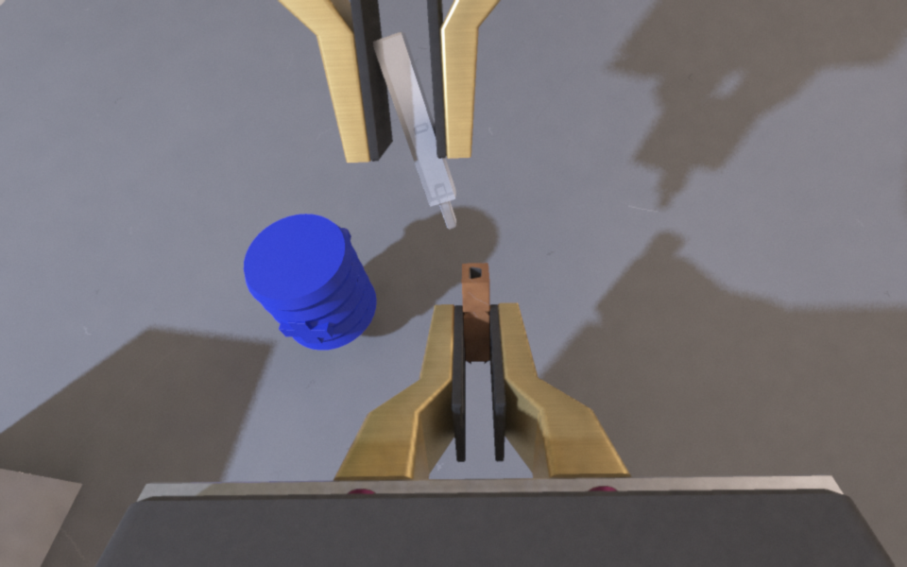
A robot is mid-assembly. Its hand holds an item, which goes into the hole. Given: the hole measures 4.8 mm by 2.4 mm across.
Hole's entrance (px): x=475, y=272
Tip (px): x=452, y=225
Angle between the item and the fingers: 15 degrees
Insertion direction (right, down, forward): [0.04, 0.84, 0.53]
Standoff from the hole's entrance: 8.3 mm
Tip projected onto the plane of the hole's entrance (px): x=454, y=257
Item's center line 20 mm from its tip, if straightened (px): x=447, y=137
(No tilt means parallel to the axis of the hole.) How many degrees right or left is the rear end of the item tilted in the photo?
15° left.
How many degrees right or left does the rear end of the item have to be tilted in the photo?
15° right.
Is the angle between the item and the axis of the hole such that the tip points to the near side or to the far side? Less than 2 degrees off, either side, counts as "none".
Near side
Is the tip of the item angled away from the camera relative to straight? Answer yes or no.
no
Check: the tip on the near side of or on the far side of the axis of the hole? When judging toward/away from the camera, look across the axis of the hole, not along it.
Far side
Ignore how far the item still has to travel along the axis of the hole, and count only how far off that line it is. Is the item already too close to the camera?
No
